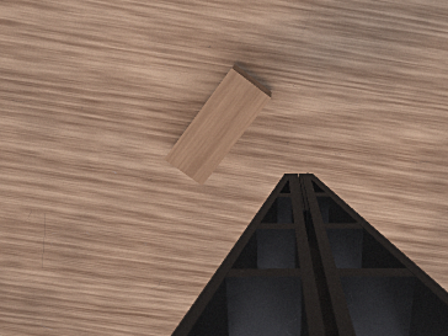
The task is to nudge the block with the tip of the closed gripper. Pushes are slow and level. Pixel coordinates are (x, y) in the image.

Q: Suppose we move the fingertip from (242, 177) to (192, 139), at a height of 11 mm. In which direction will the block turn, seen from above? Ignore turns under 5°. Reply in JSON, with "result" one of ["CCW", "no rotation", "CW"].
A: {"result": "CW"}
